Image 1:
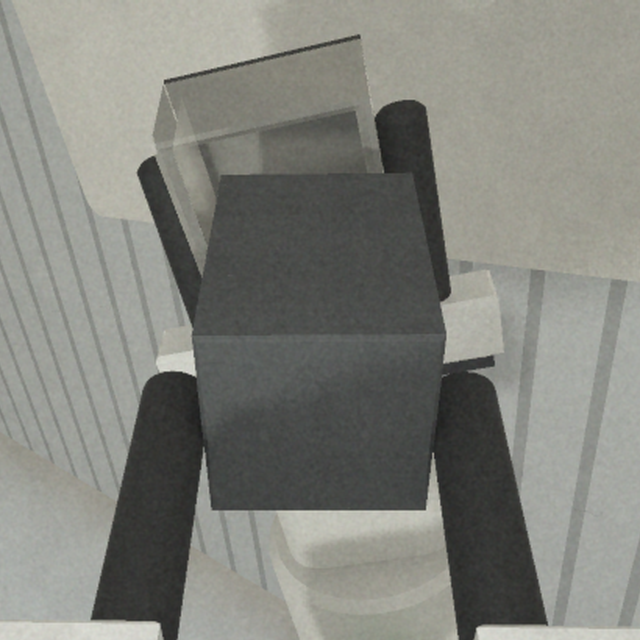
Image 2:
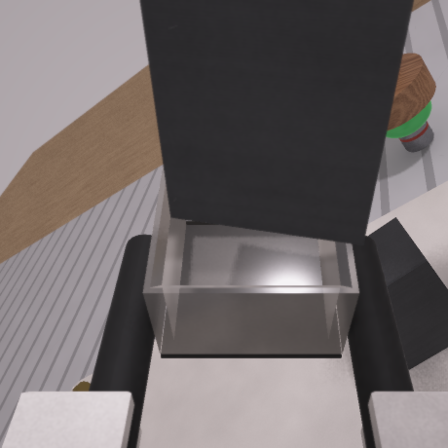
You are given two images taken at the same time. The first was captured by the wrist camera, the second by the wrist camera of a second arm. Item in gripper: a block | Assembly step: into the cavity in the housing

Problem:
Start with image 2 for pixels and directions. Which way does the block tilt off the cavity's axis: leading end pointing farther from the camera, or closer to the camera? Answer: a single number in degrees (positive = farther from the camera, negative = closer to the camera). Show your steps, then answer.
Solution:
If it were straight, the block would be seen about 47° from end-on
It's seen about 53° from end-on
Its back end leans 53 - 47 = 6° farther from the camera, so its leading end points closer to the camera
Answer: -6

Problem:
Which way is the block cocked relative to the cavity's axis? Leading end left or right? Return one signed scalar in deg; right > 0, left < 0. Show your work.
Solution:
Leading end at (280, 176)
30 mm back along its center line: (287, 39)
If it were straight, that would be at (288, 48)
The difference has a component of 0.8 px left
At about 5.72 px/mm, that's 0.8 / 5.72 = 0.1 mm
Its back end leans asin(0.1 / 30) = 0° that way
Answer: 0

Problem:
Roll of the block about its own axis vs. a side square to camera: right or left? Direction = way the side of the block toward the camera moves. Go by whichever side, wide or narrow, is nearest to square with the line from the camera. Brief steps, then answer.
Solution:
Across its leading end, its midline runs from (200, 165) to (364, 186)
Square to the camera, that would run from (198, 172) to (364, 179)
So it's rolled about 8° left
Answer: Left

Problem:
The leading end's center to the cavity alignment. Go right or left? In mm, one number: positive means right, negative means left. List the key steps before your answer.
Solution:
Leading end at (280, 176), cavity at (251, 213)
Gap along the axis ≈ 14.3 mm
Pushed straight in, it lands at (278, 220)
Its miss has a component of 27.3 px right
Scale that way ≈ 4.19 px/mm
Offset = 27.3 / 4.19 = 6.5 mm
Answer: -6.5

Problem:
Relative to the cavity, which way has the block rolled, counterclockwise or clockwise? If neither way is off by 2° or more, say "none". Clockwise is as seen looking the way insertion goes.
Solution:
Clockwise

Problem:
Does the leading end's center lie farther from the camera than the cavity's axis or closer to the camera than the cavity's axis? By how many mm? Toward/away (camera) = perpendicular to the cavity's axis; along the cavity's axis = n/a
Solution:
Closer, 2.0 mm

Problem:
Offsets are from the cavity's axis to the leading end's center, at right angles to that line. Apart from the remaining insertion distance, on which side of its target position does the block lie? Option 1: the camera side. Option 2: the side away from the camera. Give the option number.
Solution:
1
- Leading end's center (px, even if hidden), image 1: (316, 255)
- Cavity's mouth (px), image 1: (284, 214)
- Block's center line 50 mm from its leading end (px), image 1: (318, 408)
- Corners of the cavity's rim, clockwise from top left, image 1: (171, 155), (355, 115), (385, 267), (224, 297)
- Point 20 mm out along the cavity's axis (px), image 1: (284, 269)
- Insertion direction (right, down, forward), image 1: [-0.01, -0.71, 0.70]
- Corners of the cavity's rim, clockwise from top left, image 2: (176, 158), (325, 158), (341, 280), (160, 280)
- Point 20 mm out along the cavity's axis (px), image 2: (251, 148)
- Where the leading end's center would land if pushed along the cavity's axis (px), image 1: (314, 217)

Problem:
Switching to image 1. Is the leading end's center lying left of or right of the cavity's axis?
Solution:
Right
